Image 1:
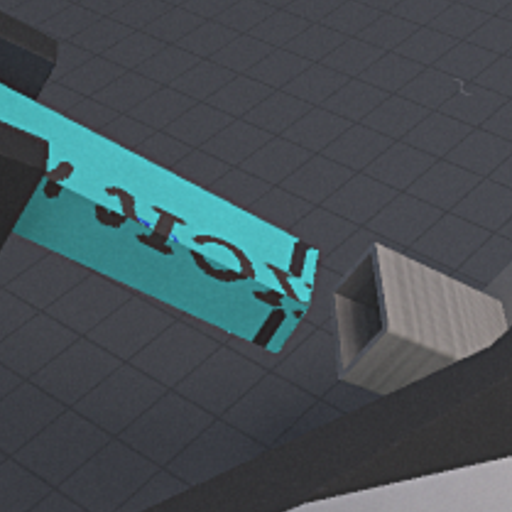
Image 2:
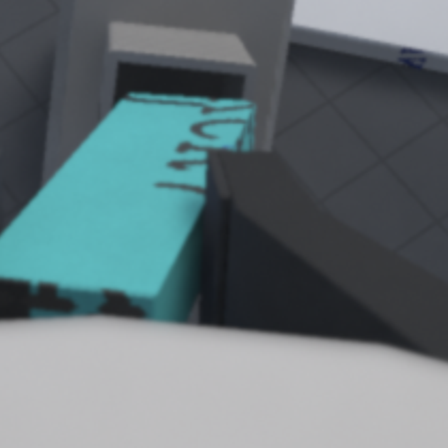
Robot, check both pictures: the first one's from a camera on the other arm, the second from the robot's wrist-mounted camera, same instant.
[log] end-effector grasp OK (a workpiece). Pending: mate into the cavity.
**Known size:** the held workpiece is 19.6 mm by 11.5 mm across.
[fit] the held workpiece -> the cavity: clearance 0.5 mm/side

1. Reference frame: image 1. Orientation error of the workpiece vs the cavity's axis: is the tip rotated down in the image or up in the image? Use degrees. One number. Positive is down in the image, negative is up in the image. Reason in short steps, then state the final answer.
Tip at (299, 300)
30 mm back along its center line: (130, 217)
If it were straight, that would be at (130, 232)
The difference has a component of 13.6 px up in the image
At about 6.12 px/mm, that's 13.6 / 6.12 = 2.2 mm
Its tail end leans asin(2.2 / 30) = 4° that way, so its tip points down in the image
Answer: 4
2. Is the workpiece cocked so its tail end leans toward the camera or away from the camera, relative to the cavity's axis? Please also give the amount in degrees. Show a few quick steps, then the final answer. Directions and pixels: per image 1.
If it were straight, the workpiece would be seen about 67° from end-on
It's seen about 80° from end-on
Its tail end leans 80 - 67 = 13° away from the camera, so its tip points toward the camera
Answer: away, 13 degrees
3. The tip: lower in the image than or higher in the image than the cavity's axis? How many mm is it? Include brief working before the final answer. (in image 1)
Tip at (299, 300), cavity at (357, 309)
Gap along the axis ≈ 11.0 mm
Pushed straight in, it lands at (352, 322)
Its miss has a component of 13.4 px down in the image
Scale that way ≈ 5.34 px/mm
Offset = 13.4 / 5.34 = 2.5 mm
Answer: lower, 2.5 mm
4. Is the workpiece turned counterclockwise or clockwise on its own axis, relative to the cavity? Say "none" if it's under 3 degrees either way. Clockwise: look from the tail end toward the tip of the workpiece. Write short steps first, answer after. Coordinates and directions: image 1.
Across its tip, its midline runs from (284, 323) to (315, 277)
Matched to the cavity, that would run from (284, 321) to (314, 279)
So it's rolled about 6° counterclockwise
Answer: counterclockwise
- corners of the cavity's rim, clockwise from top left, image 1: (371, 251), (382, 328), (343, 370), (334, 292)
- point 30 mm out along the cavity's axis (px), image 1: (202, 245)
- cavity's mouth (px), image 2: (176, 106)
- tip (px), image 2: (189, 134)
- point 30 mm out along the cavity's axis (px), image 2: (187, 151)
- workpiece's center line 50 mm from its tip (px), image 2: (114, 251)
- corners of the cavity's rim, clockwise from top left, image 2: (117, 60), (246, 74), (234, 150), (108, 136)
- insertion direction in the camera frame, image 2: [0.08, -0.32, 0.94]
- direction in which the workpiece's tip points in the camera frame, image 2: [0.31, -0.36, 0.88]
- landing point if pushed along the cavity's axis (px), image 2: (185, 118)
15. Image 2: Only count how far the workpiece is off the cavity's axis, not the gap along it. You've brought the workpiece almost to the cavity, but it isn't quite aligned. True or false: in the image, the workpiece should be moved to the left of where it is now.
True
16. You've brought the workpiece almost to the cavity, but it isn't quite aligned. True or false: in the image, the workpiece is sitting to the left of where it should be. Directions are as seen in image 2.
False
